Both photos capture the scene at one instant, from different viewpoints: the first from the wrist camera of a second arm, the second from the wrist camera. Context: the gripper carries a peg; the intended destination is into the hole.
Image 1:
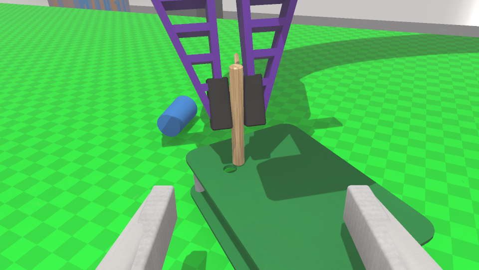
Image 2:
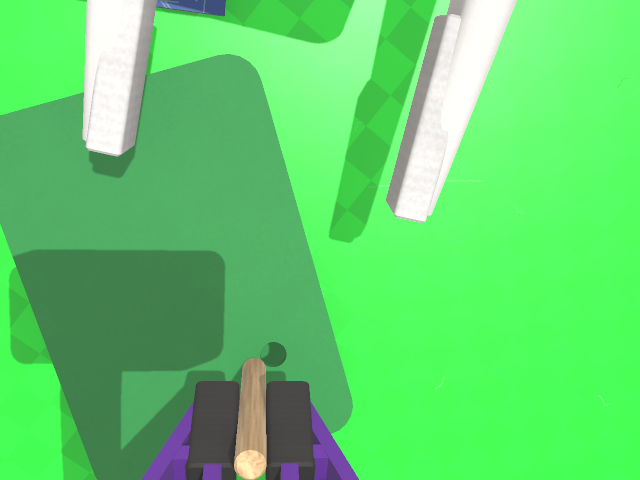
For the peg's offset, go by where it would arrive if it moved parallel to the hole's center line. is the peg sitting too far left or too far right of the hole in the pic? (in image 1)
too far right
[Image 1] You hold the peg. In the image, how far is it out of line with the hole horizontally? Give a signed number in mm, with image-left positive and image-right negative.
-3.8 mm
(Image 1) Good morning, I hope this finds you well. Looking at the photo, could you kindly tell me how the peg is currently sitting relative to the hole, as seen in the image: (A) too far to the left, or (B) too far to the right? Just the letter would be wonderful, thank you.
B
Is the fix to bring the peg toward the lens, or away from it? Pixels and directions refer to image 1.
Toward the lens, 3.7 mm.
